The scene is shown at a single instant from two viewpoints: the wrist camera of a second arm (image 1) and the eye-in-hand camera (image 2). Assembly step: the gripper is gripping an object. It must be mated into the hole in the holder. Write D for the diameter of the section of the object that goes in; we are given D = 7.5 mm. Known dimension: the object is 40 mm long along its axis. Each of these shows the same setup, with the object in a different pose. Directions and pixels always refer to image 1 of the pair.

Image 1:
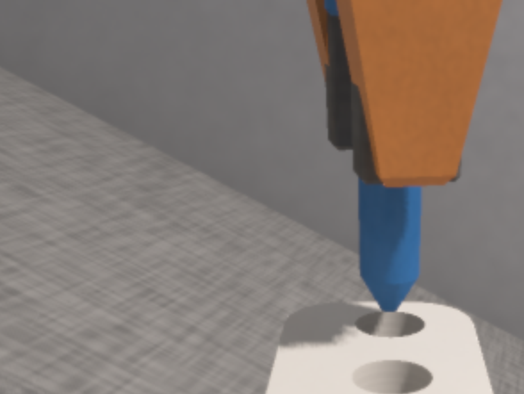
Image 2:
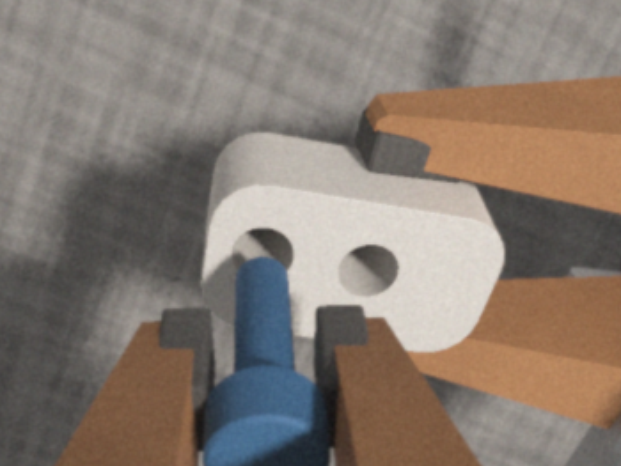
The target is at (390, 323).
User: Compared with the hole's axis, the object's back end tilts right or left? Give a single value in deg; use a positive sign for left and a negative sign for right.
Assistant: 0

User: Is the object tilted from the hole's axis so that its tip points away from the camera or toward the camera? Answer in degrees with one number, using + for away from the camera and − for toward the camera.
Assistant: 0
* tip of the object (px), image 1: (389, 309)

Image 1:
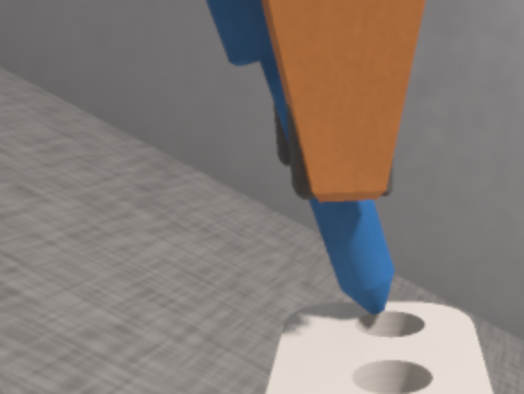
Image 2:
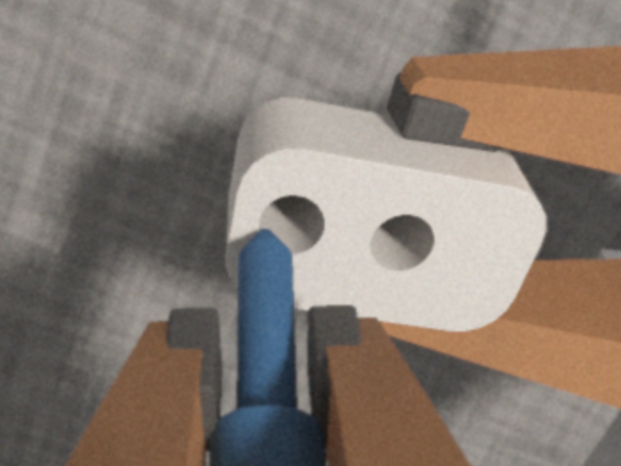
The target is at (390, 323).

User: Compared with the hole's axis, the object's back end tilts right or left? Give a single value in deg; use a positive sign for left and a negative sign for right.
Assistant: 17

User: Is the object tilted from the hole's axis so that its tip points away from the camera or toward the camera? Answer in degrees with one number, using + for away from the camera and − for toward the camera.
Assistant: 3
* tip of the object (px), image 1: (377, 310)

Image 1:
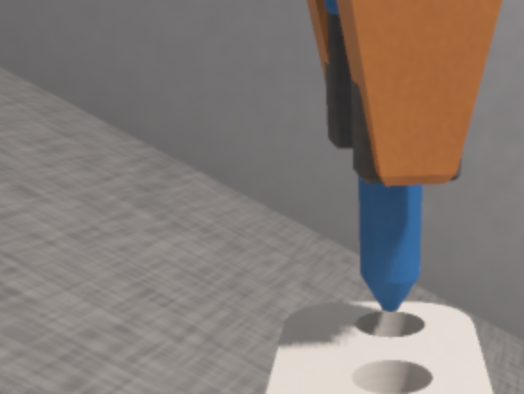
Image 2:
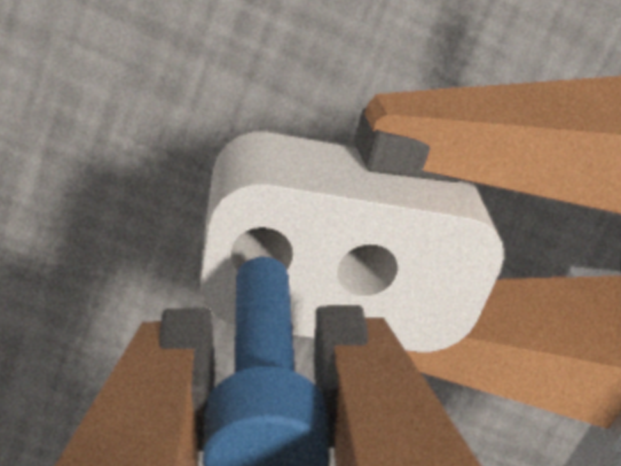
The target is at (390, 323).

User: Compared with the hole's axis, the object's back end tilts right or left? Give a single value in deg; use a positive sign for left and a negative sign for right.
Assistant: 0

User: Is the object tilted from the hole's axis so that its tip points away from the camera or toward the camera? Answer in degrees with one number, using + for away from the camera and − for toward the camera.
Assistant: 0
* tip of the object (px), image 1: (390, 308)

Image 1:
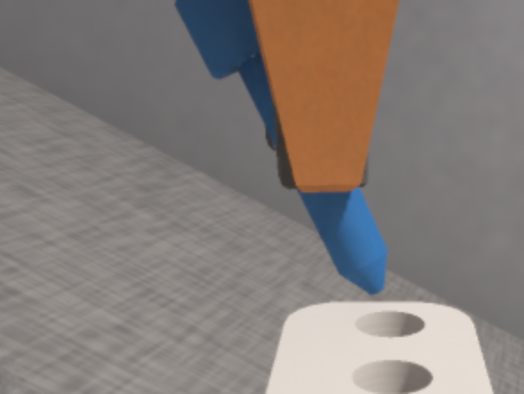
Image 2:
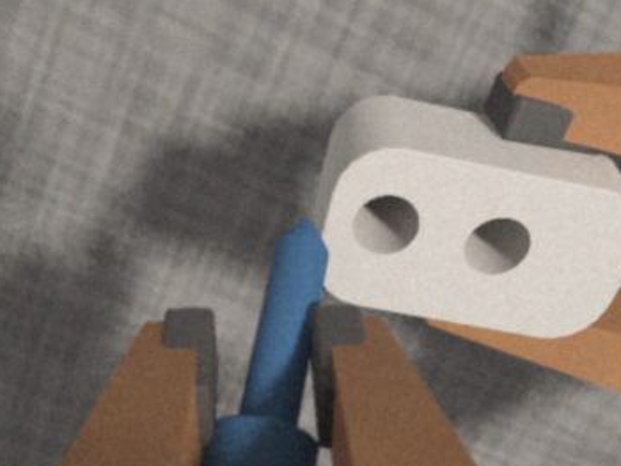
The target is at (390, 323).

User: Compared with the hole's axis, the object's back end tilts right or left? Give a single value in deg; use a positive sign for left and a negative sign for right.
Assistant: 26

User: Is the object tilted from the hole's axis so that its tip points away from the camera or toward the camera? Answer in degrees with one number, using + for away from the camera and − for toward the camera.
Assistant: -4
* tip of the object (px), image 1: (377, 291)
